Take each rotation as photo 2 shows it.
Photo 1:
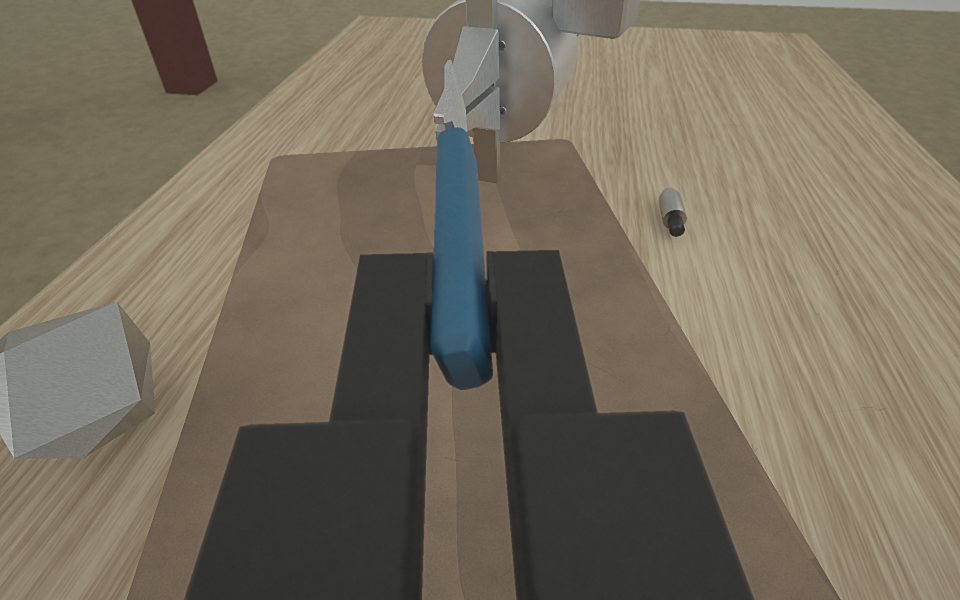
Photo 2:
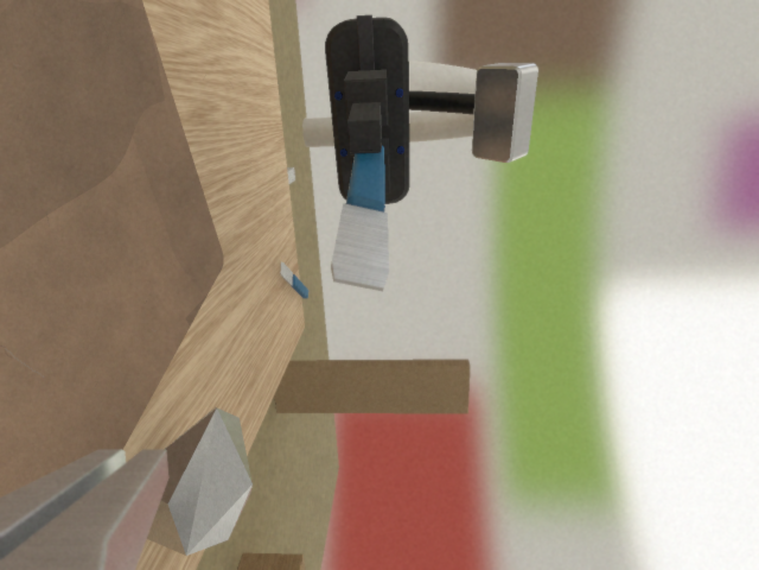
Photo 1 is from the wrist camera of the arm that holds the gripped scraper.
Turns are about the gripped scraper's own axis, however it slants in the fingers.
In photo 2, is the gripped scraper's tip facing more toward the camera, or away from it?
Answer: Toward
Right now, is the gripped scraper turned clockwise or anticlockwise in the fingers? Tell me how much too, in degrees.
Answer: Clockwise, 15.7°
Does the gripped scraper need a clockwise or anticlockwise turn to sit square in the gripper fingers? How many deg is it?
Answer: Anticlockwise, 15.7°
